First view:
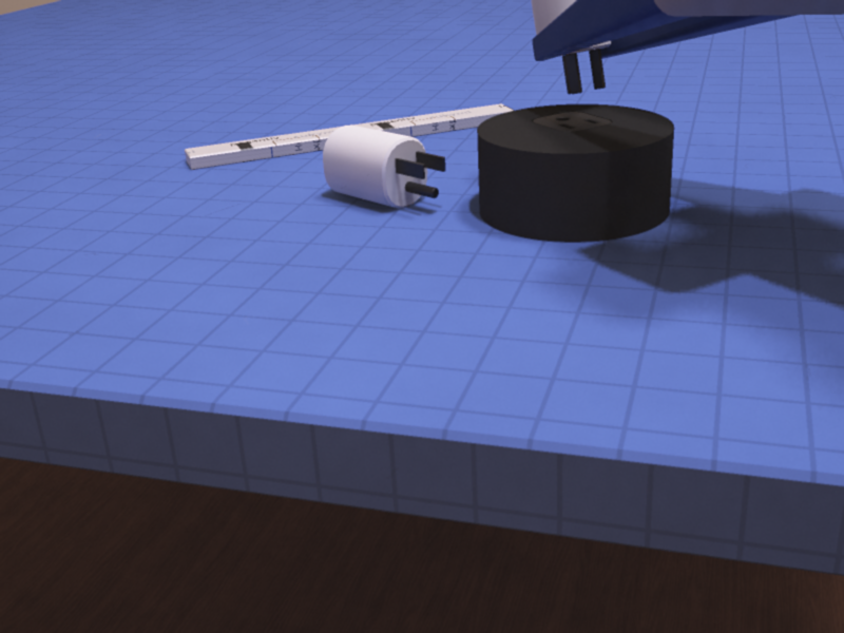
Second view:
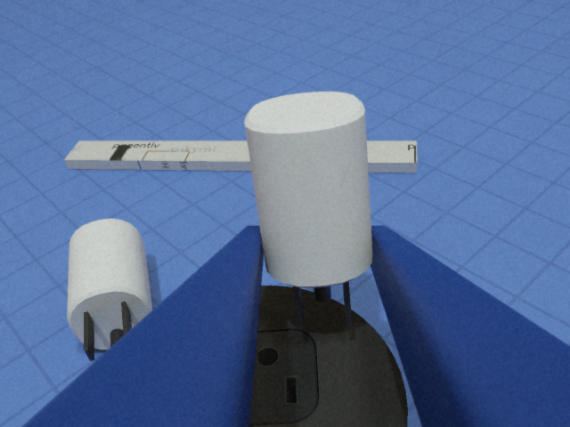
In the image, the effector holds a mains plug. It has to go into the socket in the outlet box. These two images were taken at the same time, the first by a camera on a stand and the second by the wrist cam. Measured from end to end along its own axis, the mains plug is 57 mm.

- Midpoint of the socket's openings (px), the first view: (571, 121)
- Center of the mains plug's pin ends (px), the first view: (581, 92)
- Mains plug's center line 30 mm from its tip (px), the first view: (570, 21)
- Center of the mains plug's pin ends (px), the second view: (324, 310)
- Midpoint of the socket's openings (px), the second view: (267, 374)
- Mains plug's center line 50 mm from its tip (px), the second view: (306, 136)
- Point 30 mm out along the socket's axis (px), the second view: (250, 298)
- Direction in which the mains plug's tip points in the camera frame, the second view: [0.11, 0.90, 0.43]
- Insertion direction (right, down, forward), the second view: [0.11, 0.76, 0.64]
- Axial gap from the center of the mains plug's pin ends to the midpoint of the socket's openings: 7.2 mm
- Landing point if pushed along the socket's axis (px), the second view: (325, 327)
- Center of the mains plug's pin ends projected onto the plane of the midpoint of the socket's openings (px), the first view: (580, 108)
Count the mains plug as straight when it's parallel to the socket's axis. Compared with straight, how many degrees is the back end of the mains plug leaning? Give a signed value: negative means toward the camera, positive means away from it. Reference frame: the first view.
+11°
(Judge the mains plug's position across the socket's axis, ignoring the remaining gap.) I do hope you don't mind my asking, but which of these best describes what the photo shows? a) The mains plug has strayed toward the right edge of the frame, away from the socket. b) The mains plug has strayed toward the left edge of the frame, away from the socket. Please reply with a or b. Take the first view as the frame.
a
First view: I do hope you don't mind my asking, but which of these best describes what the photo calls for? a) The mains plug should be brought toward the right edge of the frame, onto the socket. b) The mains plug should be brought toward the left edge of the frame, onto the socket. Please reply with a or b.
b
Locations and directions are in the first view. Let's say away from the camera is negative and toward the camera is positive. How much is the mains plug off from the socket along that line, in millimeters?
-21.4 mm
